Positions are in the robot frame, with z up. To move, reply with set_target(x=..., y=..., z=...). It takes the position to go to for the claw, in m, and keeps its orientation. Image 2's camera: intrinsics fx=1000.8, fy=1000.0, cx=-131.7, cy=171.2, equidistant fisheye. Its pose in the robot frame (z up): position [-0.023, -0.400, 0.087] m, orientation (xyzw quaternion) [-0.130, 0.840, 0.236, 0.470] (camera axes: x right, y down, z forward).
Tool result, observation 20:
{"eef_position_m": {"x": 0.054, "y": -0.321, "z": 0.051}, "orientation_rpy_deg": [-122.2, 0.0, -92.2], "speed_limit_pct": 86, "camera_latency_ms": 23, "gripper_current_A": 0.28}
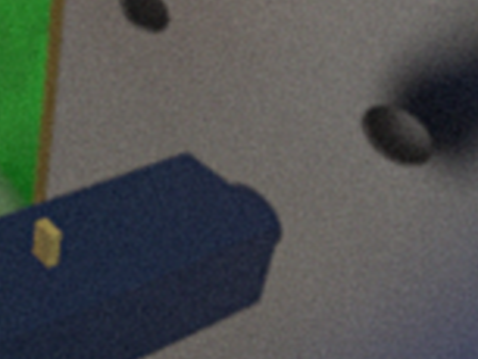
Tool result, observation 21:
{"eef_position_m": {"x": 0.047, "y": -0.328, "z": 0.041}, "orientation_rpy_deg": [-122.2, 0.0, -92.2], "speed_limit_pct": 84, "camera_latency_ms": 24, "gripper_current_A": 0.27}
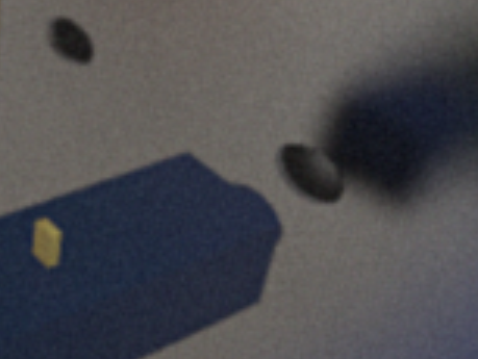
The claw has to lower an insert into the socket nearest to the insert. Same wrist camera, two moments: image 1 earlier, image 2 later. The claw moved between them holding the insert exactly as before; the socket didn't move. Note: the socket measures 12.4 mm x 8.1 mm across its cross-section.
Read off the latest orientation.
[-122.2, 0.0, -92.2]
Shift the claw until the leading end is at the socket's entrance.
set_target(x=0.047, y=-0.330, z=0.029)
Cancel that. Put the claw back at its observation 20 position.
set_target(x=0.054, y=-0.321, z=0.051)
